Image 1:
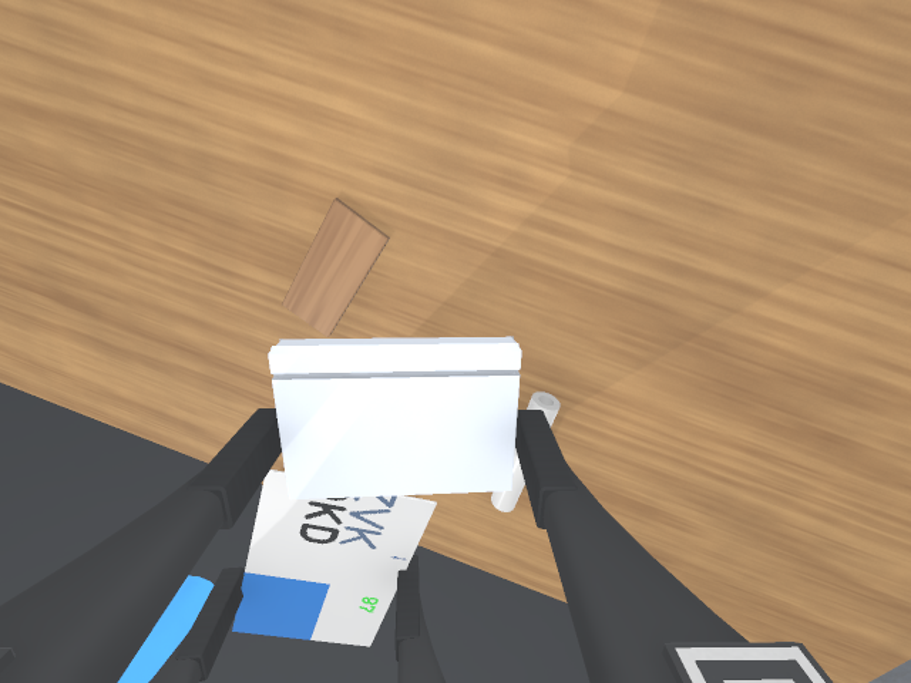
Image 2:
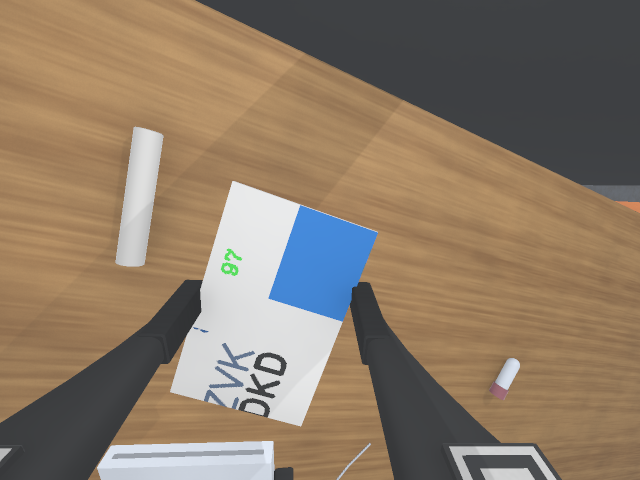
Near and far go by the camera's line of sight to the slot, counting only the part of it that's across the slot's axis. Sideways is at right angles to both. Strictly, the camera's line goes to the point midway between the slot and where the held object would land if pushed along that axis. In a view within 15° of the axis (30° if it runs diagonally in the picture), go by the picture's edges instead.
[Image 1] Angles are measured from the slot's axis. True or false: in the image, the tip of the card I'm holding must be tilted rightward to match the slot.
False
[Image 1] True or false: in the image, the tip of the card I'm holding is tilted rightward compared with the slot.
True
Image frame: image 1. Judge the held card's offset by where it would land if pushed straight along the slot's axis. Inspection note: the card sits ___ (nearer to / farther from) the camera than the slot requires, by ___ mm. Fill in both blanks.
Farther from, 13.2 mm
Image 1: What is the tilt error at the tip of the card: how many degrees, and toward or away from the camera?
10° toward the camera
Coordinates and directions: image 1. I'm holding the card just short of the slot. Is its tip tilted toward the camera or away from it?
Toward the camera.
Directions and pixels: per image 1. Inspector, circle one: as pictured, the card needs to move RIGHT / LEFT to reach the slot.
Right
